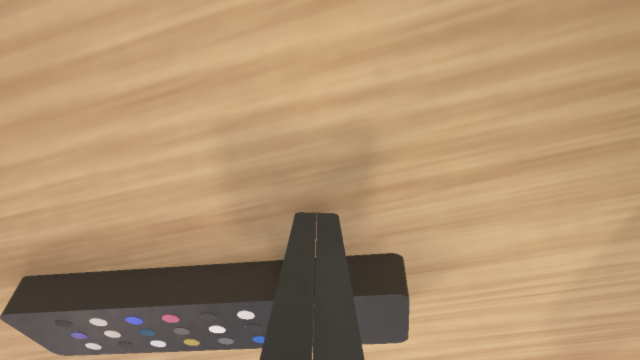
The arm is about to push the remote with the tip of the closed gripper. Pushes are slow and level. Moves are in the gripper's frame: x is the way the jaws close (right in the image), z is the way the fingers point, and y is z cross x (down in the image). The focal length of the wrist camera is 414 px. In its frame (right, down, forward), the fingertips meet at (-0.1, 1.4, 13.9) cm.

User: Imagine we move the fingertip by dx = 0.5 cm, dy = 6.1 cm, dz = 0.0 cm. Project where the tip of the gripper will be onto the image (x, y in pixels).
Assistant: (324, 306)

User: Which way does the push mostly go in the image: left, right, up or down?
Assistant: down

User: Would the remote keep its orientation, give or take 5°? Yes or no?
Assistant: No
